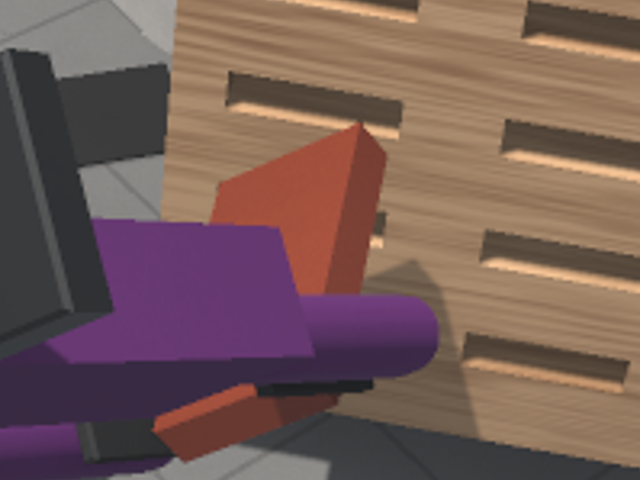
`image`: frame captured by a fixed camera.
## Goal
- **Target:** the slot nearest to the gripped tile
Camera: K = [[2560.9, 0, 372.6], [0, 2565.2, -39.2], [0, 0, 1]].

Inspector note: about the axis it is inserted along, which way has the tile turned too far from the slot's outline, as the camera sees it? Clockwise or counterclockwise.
counterclockwise

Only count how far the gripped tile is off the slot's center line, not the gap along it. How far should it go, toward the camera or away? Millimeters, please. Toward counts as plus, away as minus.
+4 mm

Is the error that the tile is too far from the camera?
Yes

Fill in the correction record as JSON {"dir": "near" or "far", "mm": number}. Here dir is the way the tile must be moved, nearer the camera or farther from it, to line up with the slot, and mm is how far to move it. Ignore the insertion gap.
{"dir": "near", "mm": 4}
